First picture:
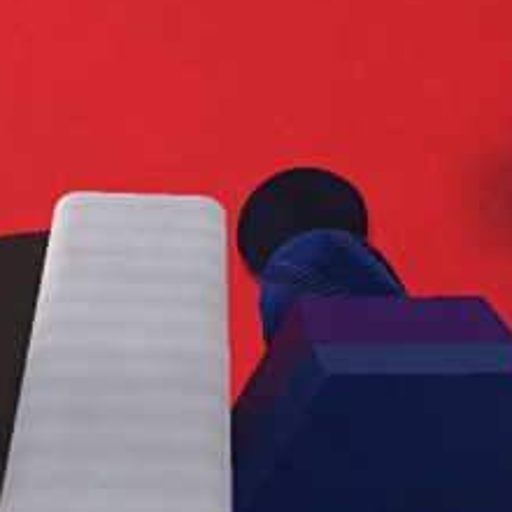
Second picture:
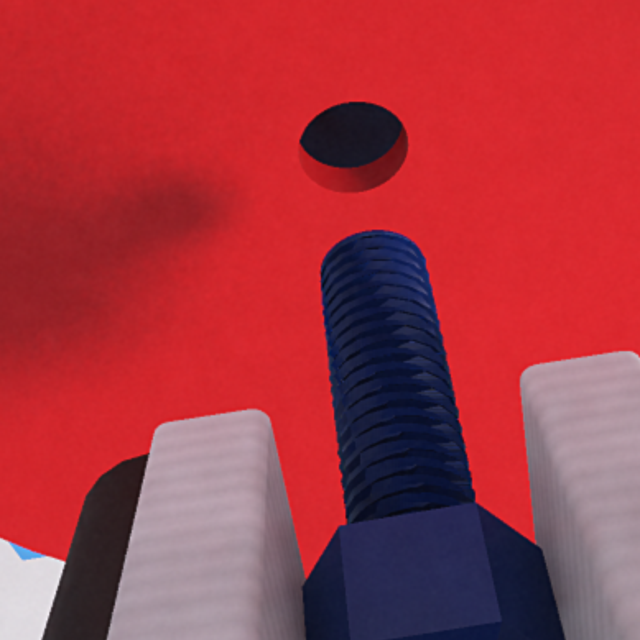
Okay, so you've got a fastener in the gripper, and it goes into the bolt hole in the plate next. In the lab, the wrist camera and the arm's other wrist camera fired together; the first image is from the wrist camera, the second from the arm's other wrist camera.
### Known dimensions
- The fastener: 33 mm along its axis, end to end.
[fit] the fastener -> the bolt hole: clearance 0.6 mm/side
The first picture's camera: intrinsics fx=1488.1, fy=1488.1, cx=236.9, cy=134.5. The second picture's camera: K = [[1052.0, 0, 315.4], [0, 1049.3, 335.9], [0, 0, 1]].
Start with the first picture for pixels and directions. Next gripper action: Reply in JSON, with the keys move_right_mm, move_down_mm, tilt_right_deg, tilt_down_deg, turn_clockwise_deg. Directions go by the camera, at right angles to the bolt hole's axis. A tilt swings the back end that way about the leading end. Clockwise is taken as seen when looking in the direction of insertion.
{"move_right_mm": 0.0, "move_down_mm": -0.4, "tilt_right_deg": 0, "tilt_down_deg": 0, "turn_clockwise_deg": 0}
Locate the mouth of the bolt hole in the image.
(305, 235)
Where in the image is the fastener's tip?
(327, 295)
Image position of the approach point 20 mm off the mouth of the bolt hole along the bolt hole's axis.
(334, 309)
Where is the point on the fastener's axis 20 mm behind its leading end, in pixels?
(370, 405)
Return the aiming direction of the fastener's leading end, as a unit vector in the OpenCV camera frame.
[-0.03, -0.13, 0.99]
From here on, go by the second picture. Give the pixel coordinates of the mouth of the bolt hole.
(353, 149)
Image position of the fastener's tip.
(372, 268)
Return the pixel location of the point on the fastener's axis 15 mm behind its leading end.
(397, 426)
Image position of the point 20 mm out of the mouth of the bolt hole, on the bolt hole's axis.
(380, 315)
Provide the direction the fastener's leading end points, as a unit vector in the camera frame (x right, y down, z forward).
[-0.07, -0.71, 0.70]
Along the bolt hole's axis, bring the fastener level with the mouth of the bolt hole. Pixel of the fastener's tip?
(352, 145)
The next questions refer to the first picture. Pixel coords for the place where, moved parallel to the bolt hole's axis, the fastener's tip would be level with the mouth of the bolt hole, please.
(306, 240)
